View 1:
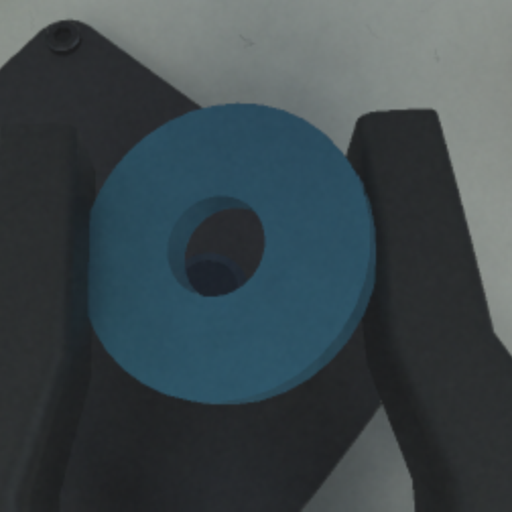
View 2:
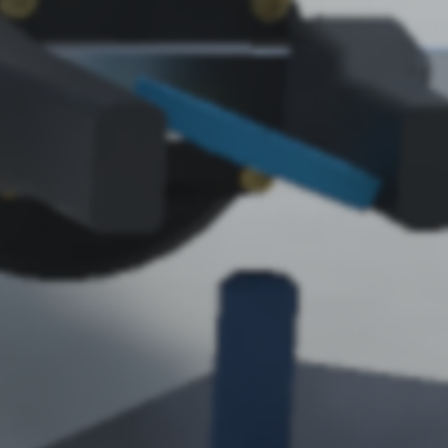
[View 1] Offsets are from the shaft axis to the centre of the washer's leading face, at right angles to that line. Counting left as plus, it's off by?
-3 mm
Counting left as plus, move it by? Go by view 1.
3 mm
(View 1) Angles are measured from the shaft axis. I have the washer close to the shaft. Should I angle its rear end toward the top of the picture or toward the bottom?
Top
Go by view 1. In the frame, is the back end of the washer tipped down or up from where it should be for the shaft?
down
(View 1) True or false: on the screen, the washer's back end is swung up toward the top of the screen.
False
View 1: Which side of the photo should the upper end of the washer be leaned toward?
The right.
